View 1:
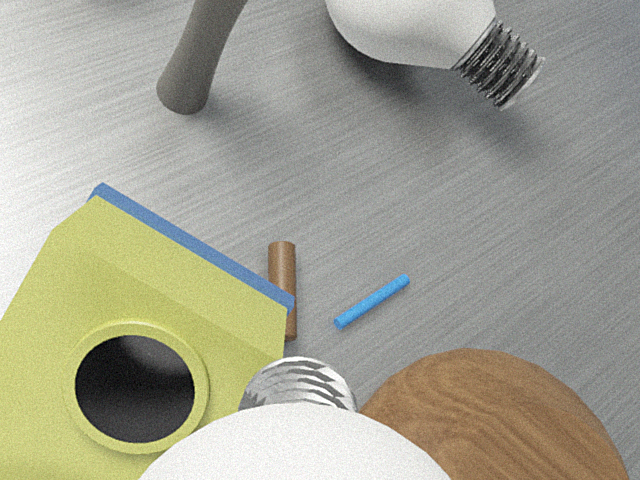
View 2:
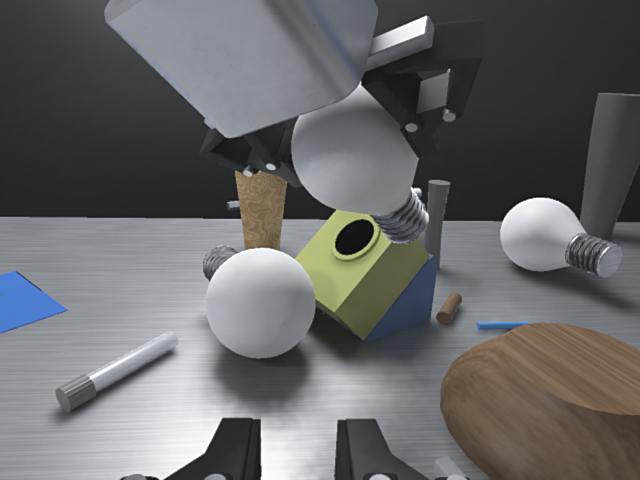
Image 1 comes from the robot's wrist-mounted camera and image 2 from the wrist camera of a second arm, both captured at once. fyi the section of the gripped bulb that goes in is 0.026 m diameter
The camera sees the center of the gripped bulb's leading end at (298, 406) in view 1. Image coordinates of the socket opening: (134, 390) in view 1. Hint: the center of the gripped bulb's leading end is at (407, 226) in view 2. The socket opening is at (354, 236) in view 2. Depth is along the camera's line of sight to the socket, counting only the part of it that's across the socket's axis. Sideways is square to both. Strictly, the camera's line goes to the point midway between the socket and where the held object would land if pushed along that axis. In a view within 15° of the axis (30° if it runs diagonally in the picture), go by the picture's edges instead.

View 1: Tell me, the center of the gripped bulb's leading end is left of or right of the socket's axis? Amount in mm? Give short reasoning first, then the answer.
Leading end at (298, 406), socket at (134, 390)
Gap along the axis ≈ 3.6 mm
Pushed straight in, it lands at (298, 399)
Its miss has a component of 160.7 px right
Scale that way ≈ 4.51 px/mm
Offset = 160.7 / 4.51 = 35.6 mm
Answer: Right, 35.6 mm
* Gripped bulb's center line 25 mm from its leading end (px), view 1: (297, 472)
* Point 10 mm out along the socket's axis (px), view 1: (124, 412)
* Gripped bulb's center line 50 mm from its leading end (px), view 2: (364, 163)
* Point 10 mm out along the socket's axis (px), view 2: (345, 226)
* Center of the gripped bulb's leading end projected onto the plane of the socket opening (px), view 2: (410, 230)

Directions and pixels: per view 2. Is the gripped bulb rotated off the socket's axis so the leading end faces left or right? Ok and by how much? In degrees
0°

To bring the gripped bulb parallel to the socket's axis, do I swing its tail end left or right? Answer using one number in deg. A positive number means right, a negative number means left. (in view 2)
0
